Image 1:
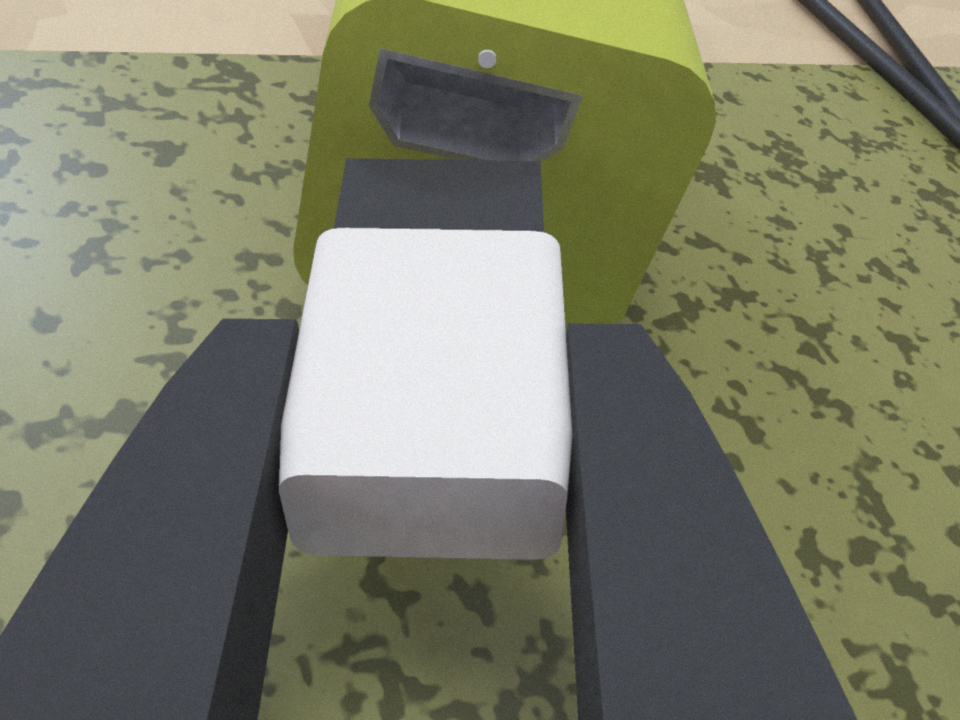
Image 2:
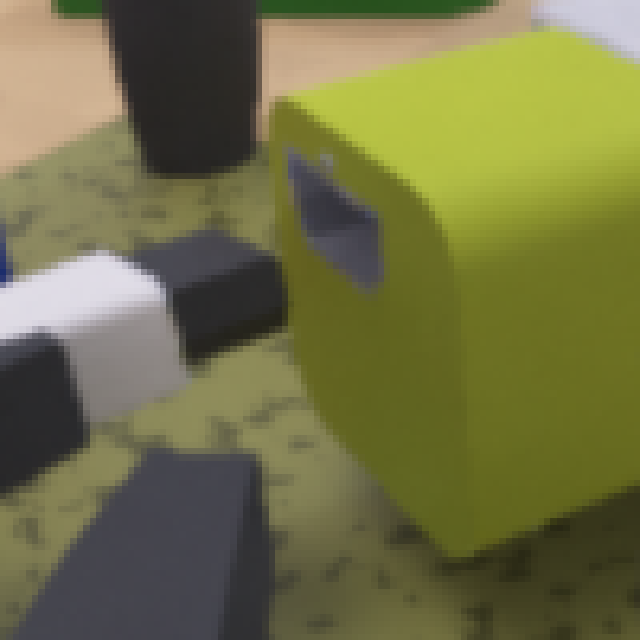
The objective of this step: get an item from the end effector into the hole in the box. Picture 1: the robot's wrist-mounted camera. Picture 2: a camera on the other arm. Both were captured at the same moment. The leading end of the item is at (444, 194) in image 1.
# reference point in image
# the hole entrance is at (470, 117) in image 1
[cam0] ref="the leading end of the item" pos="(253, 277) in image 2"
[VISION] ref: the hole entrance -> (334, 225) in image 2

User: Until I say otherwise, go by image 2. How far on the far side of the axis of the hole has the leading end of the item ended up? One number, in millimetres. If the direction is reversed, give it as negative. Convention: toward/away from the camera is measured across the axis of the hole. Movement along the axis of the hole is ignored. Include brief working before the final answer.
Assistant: Image 2: tip at (253, 277), hole at (334, 225)
Image 1: tip at (444, 194), hole at (470, 117)
Let g be the gap along the axis, d the offset away from image 2's camera, and s the offset downward in image 2
s ≈ 2.9 mm
In image 2 it looks 10.5 mm out along the axis: 0.93 g + 0.36 d = 10.5
In image 1 it looks -2.7 mm across the axis (right is positive): -0.96 d + 0.29 s = -2.7
Solving: g = 9.9 mm, d = 3.7 mm
So: +3.7

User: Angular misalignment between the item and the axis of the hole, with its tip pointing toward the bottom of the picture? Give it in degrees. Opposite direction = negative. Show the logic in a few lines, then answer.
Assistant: Tip at (253, 277)
20 mm back along its center line: (90, 337)
If it were straight, that would be at (89, 333)
The difference has a component of 4.1 px toward the bottom of the picture
At about 9.11 px/mm, that's 4.1 / 9.11 = 0.5 mm
Its back end leans asin(0.5 / 20) = 1° that way, so its tip points toward the top of the picture
So: -1

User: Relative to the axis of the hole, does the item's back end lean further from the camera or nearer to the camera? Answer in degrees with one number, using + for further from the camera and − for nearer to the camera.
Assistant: +1

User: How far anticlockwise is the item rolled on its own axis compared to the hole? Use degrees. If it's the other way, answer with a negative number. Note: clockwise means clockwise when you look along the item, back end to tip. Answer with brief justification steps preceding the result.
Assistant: Across its tip, its midline runs from (244, 238) to (263, 317)
Matched to the hole, that would run from (247, 240) to (259, 314)
So it's rolled about 14° anticlockwise
So: +14

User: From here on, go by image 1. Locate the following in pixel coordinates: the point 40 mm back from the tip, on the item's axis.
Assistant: (426, 485)

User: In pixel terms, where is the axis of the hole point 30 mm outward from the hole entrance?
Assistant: (465, 288)

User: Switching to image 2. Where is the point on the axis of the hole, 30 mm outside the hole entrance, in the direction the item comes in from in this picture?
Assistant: (85, 306)

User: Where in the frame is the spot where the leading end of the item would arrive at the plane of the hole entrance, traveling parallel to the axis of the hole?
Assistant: (331, 253)

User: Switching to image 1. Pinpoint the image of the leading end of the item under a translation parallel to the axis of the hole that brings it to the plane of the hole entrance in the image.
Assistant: (446, 145)

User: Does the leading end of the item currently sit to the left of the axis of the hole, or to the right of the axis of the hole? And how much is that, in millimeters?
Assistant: Left, 2.6 mm

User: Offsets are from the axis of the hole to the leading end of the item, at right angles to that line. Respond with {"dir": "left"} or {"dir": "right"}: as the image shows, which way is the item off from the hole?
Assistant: {"dir": "left"}
